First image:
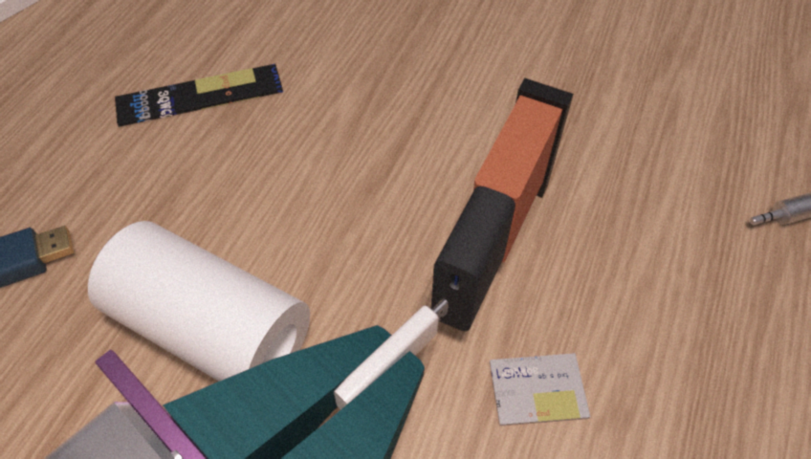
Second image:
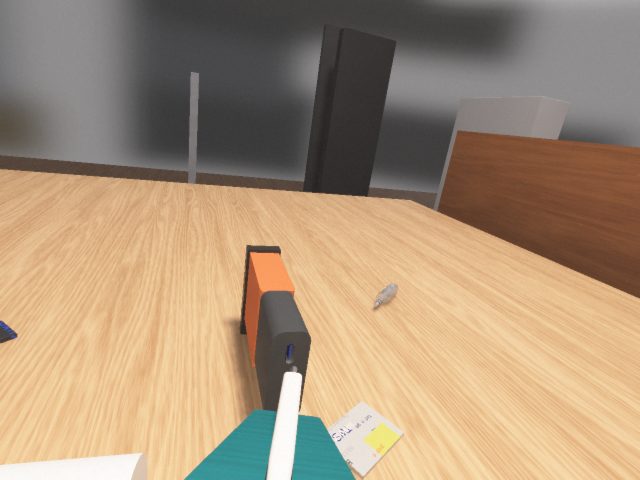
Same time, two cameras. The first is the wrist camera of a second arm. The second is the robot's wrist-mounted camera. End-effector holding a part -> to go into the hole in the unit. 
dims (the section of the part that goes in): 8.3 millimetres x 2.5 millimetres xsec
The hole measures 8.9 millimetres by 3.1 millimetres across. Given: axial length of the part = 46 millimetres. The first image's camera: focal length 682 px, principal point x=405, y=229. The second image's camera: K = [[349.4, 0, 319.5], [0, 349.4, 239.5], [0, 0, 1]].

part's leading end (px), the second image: x=293, y=375
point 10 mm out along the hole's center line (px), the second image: x=296, y=371
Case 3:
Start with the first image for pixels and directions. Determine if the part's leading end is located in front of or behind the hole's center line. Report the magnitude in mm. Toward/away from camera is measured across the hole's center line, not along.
behind, 4.1 mm
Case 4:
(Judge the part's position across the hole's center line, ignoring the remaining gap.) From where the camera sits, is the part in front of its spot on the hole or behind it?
behind
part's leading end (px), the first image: x=445, y=305
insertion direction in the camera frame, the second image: [-0.28, -0.34, 0.90]
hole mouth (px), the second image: x=290, y=353
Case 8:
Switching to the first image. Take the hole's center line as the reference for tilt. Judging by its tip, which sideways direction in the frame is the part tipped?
Right
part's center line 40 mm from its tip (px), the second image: x=278, y=478
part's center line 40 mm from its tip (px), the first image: x=356, y=391
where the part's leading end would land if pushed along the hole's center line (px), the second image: x=289, y=362
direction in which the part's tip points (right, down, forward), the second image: [0.02, -0.29, 0.96]
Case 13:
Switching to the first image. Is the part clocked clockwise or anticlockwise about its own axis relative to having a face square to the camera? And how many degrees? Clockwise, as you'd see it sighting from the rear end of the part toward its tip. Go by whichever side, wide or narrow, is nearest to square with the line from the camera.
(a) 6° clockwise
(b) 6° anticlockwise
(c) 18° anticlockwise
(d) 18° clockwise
c
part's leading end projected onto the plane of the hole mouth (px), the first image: x=454, y=288
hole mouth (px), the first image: x=454, y=282
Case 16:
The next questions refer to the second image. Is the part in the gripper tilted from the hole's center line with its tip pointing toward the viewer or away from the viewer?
away
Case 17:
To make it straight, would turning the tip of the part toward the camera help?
Yes
